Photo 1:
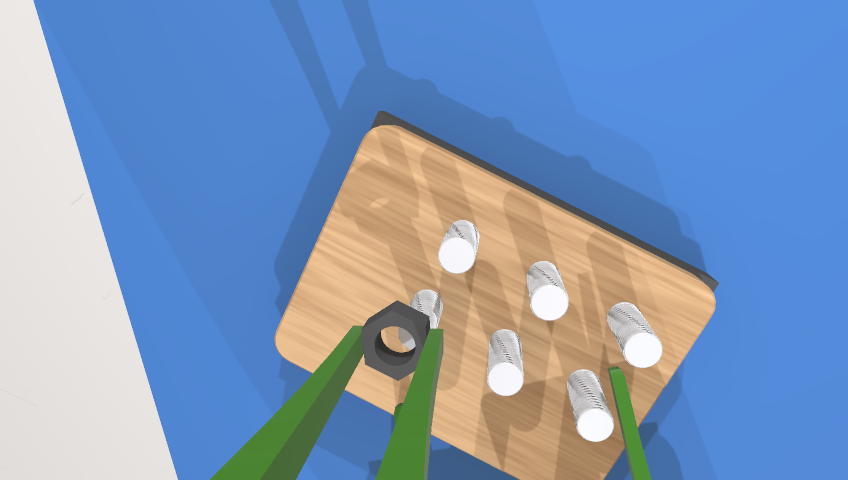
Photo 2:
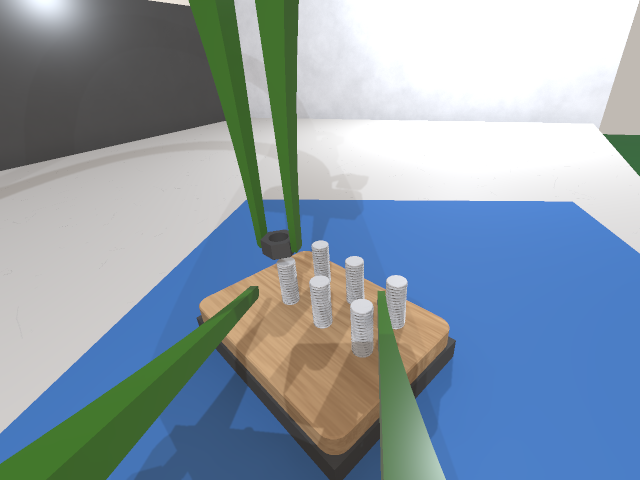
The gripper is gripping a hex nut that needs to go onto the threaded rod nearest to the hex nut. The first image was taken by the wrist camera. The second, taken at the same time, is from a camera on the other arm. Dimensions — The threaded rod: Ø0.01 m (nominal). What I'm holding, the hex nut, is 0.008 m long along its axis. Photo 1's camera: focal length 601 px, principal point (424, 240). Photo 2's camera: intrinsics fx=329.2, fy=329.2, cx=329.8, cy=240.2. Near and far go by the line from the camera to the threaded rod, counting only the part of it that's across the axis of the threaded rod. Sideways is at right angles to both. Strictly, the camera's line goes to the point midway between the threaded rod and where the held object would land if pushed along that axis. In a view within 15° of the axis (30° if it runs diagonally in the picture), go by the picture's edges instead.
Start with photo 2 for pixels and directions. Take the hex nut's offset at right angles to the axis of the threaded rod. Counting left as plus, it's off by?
2.0 mm
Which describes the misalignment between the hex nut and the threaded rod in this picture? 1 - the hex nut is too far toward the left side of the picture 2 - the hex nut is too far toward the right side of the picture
1
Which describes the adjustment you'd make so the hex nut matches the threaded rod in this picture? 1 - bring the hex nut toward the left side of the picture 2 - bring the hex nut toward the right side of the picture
2
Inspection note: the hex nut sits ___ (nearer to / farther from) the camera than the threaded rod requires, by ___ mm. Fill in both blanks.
Farther from, 3.2 mm
